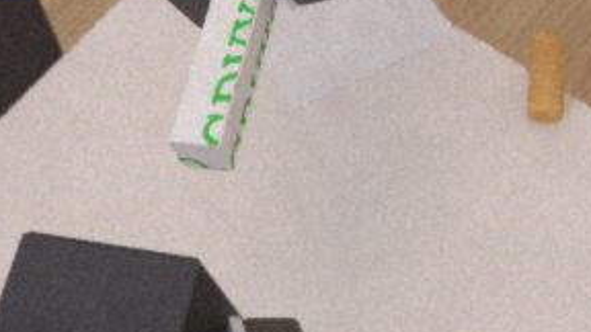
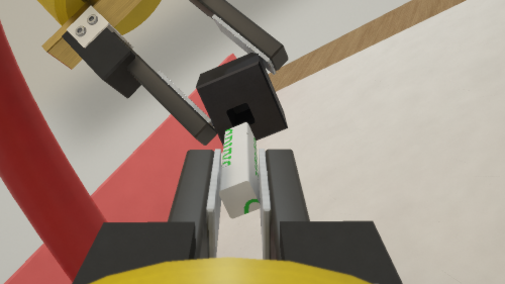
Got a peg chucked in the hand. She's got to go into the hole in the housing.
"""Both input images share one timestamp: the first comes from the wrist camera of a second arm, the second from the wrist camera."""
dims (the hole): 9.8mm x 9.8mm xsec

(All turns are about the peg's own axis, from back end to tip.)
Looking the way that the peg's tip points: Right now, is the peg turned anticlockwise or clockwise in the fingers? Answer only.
anticlockwise
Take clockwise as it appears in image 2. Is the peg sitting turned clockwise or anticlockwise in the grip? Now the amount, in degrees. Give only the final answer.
anticlockwise, 22.4°
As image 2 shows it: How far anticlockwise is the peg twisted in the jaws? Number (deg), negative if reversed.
22.4
